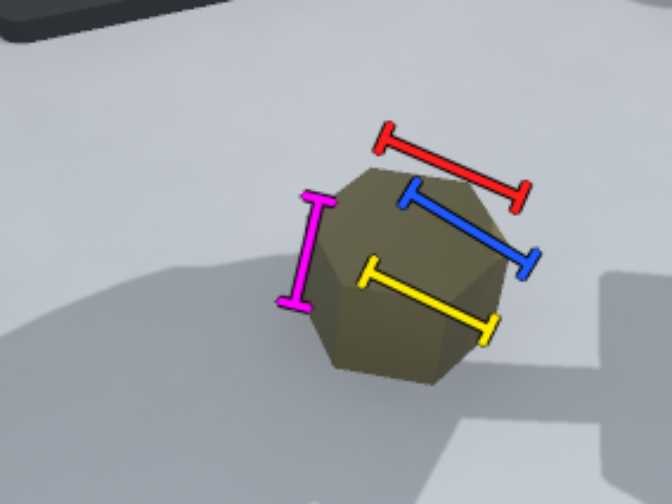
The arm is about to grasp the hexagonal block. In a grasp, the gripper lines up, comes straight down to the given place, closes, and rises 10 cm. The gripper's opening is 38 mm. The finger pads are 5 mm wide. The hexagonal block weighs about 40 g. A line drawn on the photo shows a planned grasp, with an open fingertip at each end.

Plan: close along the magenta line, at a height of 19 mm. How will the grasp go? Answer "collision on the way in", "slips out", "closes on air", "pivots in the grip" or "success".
slips out
